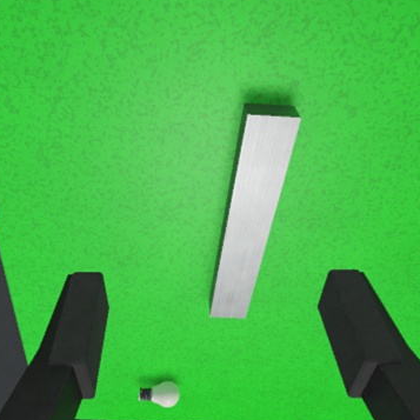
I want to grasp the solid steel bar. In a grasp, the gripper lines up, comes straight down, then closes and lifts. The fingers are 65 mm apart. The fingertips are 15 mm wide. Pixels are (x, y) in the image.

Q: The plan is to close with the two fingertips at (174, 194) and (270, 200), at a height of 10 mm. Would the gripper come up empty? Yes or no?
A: Yes
